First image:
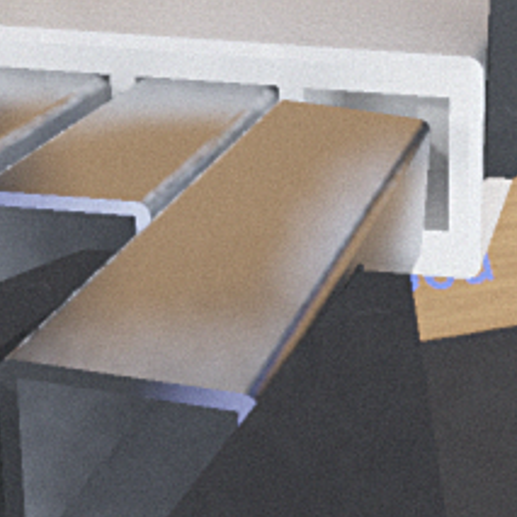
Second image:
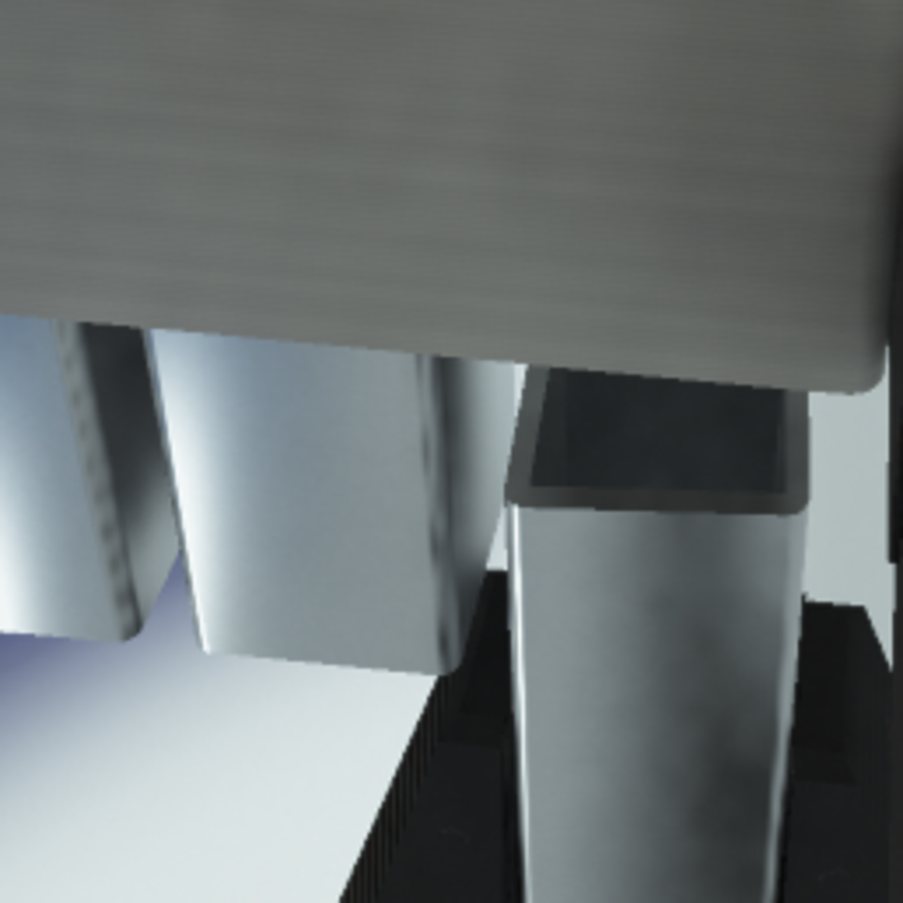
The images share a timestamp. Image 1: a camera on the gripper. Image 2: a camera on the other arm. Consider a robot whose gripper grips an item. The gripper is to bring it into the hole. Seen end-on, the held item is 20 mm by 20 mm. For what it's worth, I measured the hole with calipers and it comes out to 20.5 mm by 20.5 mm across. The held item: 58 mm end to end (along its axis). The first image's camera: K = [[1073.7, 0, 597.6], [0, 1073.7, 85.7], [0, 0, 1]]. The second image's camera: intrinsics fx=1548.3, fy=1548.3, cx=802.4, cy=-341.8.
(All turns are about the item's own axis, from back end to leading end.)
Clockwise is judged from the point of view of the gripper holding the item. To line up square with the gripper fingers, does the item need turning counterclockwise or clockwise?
Counterclockwise
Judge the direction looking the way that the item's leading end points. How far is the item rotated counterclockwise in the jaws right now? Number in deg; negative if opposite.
-4.4
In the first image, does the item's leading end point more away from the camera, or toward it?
Away
